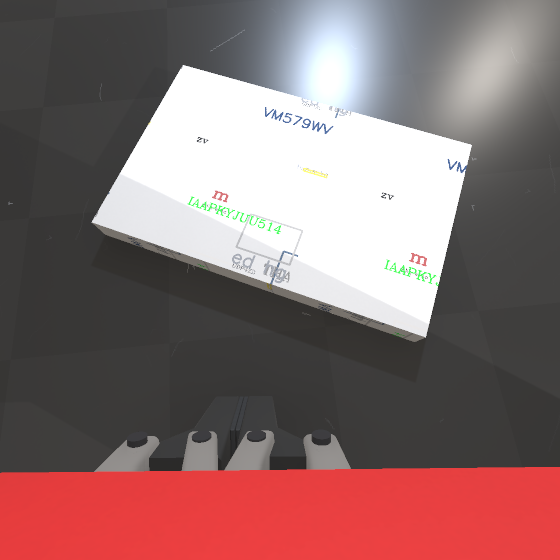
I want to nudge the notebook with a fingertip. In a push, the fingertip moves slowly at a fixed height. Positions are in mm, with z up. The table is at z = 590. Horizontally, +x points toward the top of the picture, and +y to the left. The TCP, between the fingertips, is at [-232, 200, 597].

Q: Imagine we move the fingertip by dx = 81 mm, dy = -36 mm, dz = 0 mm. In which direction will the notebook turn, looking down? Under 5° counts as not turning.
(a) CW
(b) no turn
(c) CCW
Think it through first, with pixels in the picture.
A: The push goes from [244, 421] to [342, 199].
In the picture, it goes mostly up.
The center of mass is at [287, 190].
The push's line passes right of the center of mass.
Pushing up, right of the center of mass, turns it counterclockwise.
Answer: c

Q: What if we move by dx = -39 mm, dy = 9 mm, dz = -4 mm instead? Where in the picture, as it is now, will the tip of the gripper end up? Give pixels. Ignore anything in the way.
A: [210, 559]

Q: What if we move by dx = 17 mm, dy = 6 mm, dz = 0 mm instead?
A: [228, 365]
